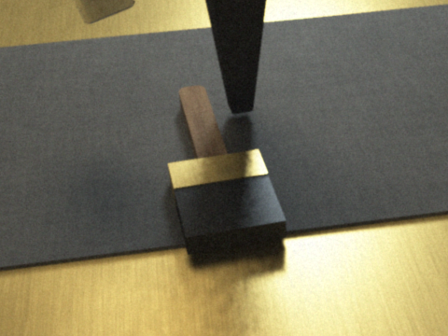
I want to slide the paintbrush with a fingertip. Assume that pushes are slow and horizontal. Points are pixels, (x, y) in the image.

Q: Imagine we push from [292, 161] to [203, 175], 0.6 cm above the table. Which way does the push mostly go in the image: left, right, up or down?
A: left

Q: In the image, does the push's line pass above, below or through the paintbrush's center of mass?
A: Through it

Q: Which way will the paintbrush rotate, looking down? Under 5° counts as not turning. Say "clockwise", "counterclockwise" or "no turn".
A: no turn
